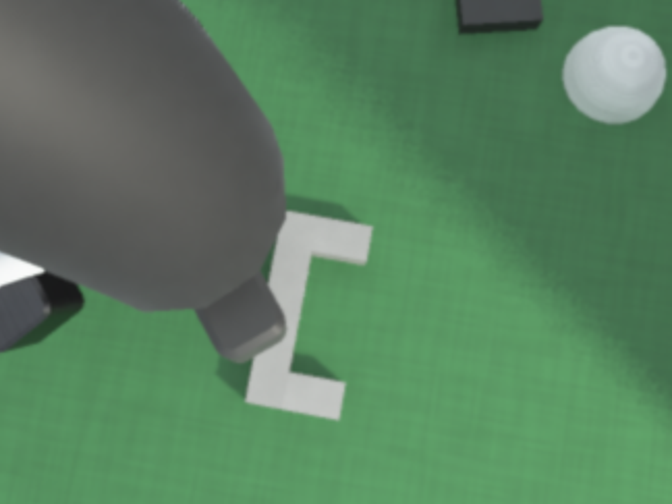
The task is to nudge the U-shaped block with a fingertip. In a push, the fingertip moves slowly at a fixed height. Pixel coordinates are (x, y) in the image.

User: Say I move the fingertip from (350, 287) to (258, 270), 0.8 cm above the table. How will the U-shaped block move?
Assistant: It slides, and turns counterclockwise by about 30° (seen from above).
